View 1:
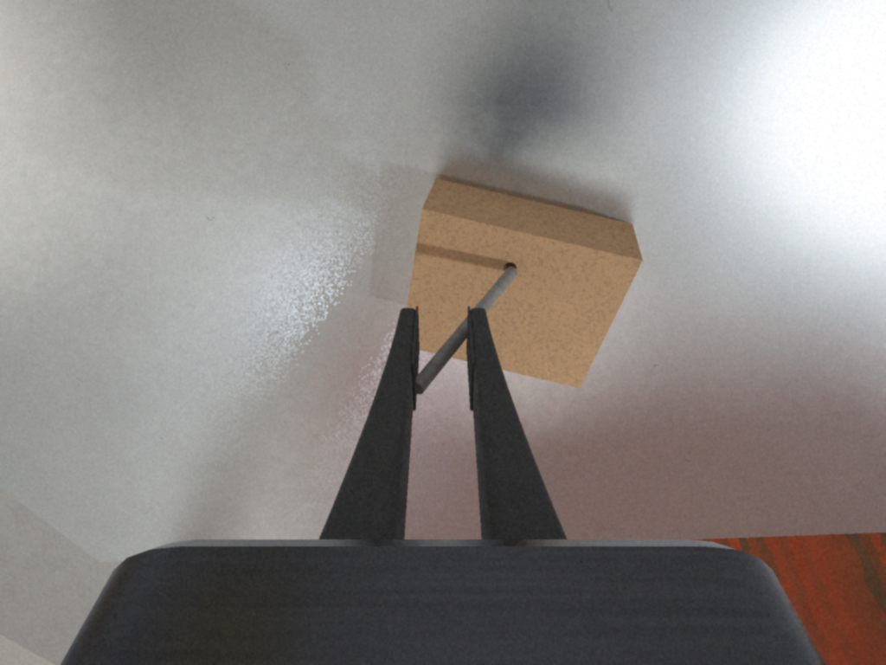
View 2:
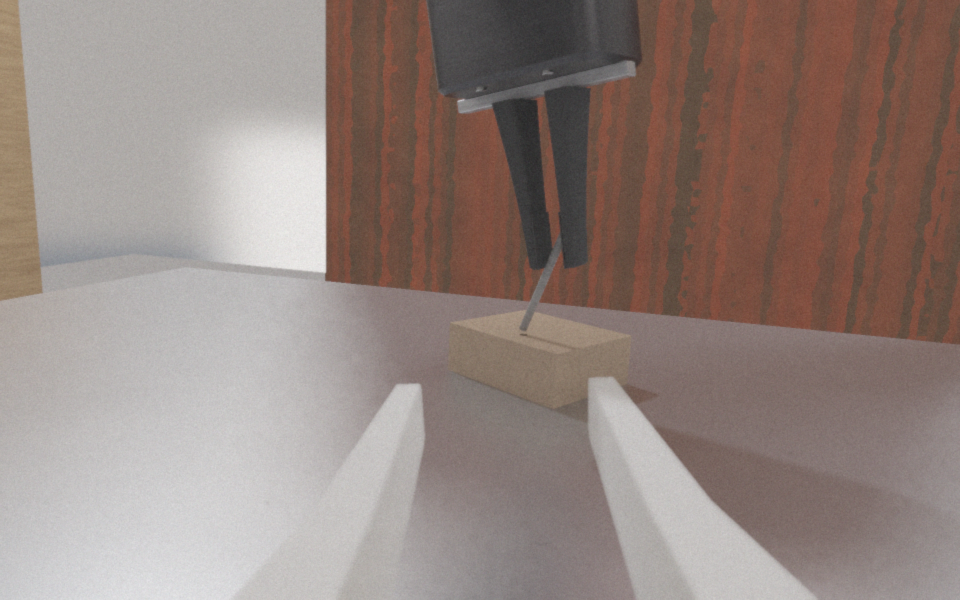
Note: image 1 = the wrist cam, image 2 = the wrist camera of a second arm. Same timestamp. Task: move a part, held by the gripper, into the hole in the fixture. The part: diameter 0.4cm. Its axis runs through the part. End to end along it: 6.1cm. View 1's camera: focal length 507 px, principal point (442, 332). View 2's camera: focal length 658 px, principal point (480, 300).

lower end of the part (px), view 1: (512, 271)
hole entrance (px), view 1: (510, 267)
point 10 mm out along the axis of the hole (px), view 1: (508, 283)
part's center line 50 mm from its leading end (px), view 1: (437, 363)
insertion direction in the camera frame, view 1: [0.16, -0.61, 0.77]
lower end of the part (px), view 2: (522, 329)
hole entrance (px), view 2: (523, 334)
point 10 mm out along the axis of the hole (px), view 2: (524, 315)
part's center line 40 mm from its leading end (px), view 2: (553, 257)
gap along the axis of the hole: 2.6 mm
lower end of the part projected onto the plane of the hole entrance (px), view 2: (522, 334)
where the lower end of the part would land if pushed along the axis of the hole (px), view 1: (512, 267)
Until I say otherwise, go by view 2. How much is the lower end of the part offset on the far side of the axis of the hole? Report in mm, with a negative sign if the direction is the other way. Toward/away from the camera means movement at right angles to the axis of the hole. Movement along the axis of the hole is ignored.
+0.4
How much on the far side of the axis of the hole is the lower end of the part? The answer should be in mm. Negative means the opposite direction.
+0.4
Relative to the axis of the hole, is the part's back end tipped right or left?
right
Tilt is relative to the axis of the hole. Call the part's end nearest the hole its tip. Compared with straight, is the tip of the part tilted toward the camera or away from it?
The tip is tilted 9° away from the camera.
